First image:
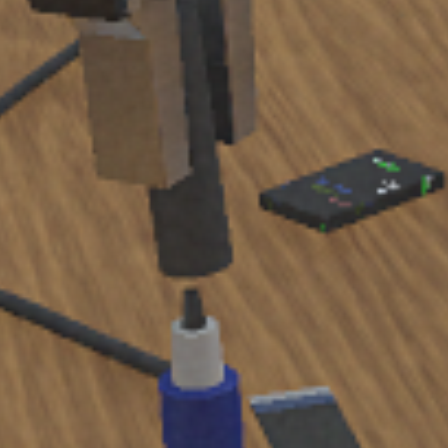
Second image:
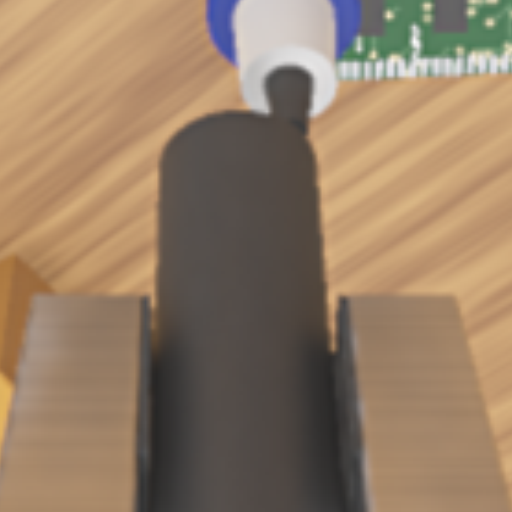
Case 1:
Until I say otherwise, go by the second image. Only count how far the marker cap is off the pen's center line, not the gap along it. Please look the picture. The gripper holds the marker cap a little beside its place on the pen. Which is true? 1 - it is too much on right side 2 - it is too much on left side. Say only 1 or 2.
2
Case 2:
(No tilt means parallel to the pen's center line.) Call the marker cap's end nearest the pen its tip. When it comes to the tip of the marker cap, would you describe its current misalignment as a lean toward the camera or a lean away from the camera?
Toward
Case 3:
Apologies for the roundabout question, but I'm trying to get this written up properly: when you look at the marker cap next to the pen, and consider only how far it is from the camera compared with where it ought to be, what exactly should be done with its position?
Move it closer to the camera
